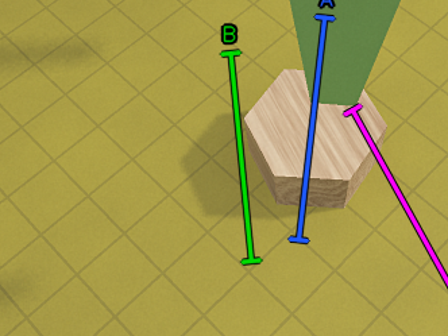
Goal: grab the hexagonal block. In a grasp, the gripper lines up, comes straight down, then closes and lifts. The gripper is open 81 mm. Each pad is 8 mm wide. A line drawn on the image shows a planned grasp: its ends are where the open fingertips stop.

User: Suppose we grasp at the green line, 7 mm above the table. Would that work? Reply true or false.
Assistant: false
